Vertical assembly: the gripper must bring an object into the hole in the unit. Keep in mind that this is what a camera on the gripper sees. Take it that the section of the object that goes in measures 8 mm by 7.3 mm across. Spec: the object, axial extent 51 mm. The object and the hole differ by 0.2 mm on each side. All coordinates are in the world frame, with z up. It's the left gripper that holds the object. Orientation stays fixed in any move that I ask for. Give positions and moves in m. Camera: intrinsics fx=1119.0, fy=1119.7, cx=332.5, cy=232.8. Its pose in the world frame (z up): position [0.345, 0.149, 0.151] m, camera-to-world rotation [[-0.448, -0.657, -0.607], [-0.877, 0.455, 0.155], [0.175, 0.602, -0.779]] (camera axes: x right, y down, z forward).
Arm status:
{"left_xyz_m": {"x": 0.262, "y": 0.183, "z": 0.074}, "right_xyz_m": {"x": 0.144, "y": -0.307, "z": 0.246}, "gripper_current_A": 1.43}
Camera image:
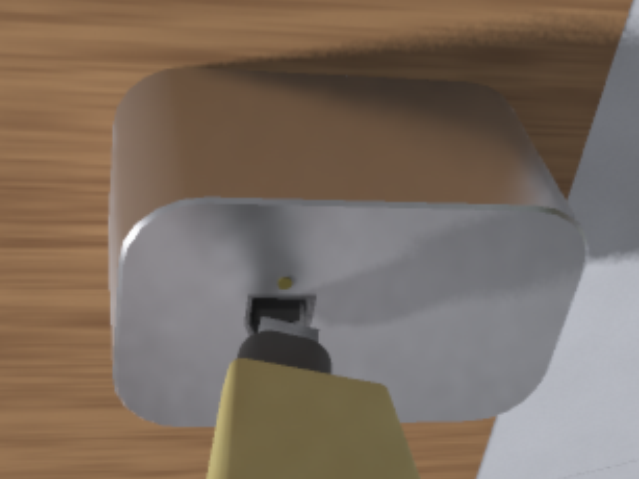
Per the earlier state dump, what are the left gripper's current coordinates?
{"x": 0.262, "y": 0.183, "z": 0.074}
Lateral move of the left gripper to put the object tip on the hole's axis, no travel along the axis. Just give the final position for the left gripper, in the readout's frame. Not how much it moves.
{"x": 0.262, "y": 0.183, "z": 0.074}
